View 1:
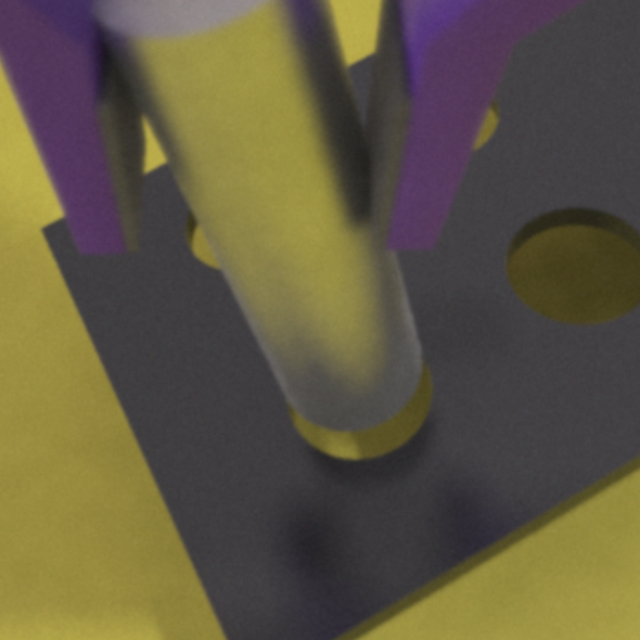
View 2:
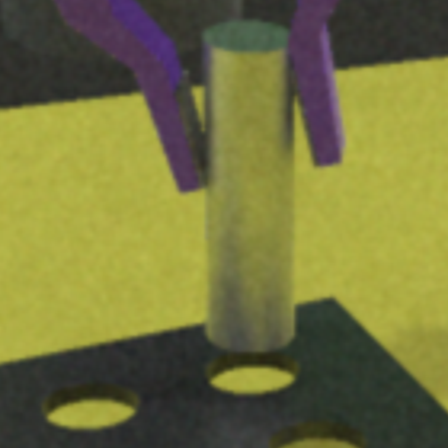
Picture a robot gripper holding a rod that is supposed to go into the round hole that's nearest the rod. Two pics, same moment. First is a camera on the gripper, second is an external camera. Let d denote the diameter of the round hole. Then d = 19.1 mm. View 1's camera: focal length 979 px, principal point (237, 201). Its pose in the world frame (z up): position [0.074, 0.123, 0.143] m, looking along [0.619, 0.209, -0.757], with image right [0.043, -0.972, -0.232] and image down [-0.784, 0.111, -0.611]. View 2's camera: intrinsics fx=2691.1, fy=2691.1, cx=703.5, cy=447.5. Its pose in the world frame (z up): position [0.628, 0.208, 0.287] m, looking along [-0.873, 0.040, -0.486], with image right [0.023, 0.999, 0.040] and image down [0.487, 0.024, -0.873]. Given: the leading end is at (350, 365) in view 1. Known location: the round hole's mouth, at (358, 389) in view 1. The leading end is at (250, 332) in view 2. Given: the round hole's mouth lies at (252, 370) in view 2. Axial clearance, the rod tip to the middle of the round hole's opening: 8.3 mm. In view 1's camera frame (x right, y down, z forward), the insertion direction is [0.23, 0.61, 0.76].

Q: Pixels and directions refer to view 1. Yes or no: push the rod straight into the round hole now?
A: No. Swing the rod's back end 2° right, pivoting on its leading end. Move the rod 0.9 mm away from the camera. Then guide it straight in.
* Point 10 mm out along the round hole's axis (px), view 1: (347, 351)
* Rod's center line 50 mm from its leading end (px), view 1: (244, 85)
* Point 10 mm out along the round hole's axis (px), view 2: (250, 327)
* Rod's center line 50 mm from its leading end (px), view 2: (249, 104)
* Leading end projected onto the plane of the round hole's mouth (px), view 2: (252, 368)
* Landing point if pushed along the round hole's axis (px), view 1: (359, 395)
